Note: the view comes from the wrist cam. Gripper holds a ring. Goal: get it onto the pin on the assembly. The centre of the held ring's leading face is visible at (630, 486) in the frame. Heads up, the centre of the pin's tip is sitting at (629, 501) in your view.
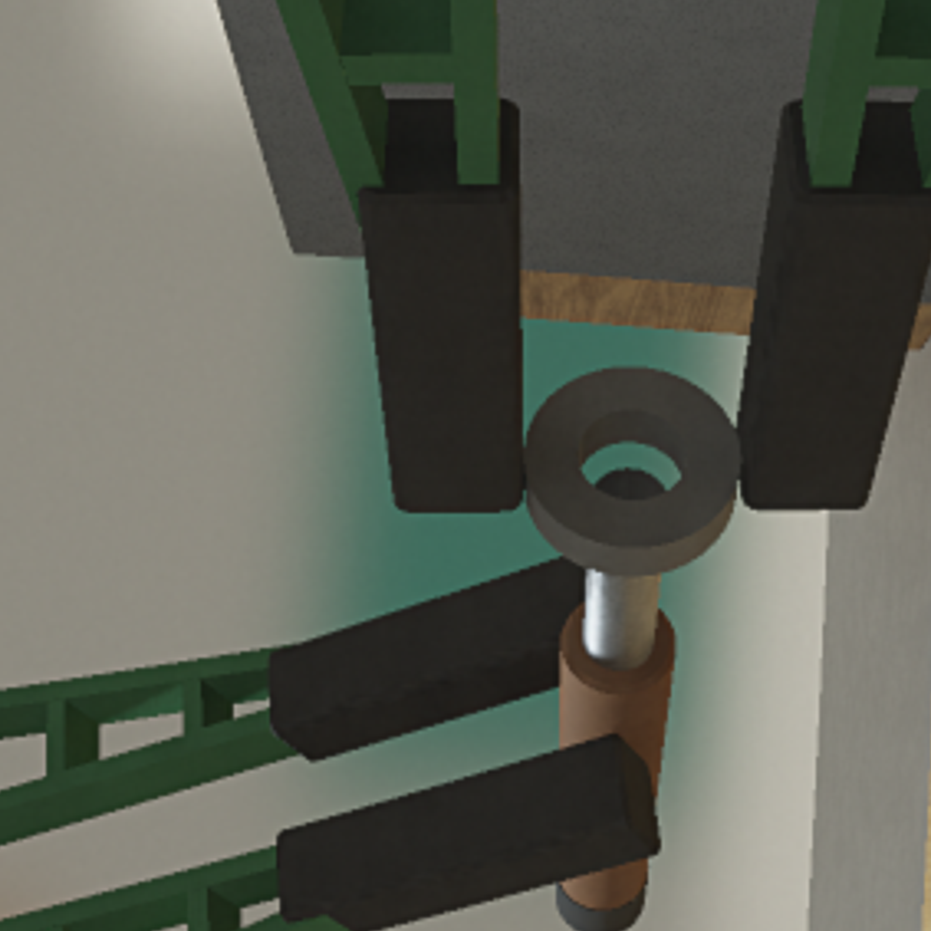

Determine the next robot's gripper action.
It's lined up and straight, so push it straight on.
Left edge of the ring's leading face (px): (524, 479)
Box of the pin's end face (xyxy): [589, 468, 668, 534]
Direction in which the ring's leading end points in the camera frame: [-0.02, 0.53, 0.85]
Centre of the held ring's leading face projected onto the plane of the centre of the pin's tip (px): (629, 501)
